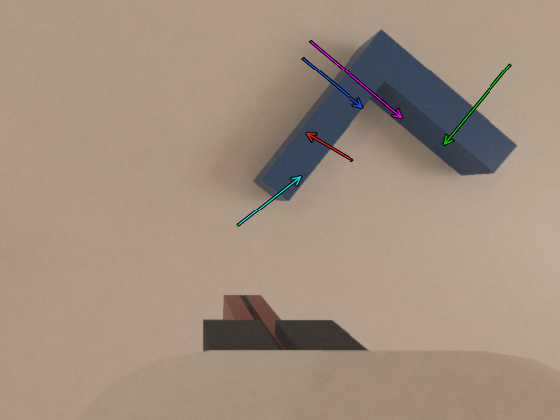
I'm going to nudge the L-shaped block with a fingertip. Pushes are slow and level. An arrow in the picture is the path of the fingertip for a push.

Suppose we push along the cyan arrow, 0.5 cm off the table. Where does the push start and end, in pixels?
From (238, 225) to (300, 176)

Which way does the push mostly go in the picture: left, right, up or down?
right

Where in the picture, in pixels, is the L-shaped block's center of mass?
(374, 119)

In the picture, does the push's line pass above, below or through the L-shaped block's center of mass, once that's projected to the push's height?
Through it

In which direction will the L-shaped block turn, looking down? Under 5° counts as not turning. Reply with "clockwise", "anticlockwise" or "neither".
neither
